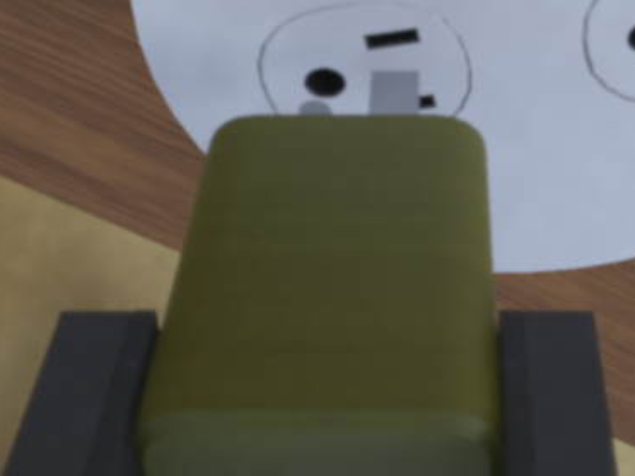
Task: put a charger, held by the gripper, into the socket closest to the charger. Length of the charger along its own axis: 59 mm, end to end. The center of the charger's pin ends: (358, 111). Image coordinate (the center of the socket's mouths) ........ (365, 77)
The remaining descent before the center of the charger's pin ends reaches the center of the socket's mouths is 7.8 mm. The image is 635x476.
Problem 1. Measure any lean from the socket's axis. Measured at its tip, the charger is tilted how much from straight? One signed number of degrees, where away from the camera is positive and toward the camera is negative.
+6°
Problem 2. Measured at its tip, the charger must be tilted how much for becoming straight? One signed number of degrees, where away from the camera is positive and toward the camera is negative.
-6°
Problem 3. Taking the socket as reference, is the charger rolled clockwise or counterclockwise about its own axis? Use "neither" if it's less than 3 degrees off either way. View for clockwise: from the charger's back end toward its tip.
clockwise
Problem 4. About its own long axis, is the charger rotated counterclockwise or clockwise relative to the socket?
clockwise
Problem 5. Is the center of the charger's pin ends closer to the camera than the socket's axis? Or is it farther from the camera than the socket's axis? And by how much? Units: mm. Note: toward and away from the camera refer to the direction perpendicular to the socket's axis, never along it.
0.9 mm closer
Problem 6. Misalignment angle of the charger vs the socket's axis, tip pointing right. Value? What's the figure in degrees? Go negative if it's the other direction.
1
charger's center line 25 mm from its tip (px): (346, 244)
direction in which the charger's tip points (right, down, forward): [0.00, -0.58, 0.81]
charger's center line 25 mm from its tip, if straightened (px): (351, 259)
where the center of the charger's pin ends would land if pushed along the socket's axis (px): (360, 72)
